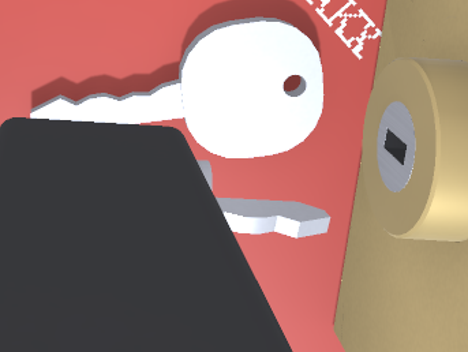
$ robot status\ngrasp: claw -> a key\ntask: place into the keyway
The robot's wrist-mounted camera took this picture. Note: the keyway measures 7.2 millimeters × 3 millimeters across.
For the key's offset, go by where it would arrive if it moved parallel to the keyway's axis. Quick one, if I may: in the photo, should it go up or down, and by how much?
Up, 10.9 mm
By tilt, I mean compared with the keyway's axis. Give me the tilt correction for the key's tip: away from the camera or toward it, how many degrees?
Toward the camera, 10.4°
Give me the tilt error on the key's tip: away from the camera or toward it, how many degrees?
Away from the camera, 10.4°
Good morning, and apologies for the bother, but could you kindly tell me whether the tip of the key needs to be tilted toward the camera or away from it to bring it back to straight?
Toward
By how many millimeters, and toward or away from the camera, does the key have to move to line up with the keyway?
3.0 mm toward the camera.
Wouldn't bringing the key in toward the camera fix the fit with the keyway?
Yes
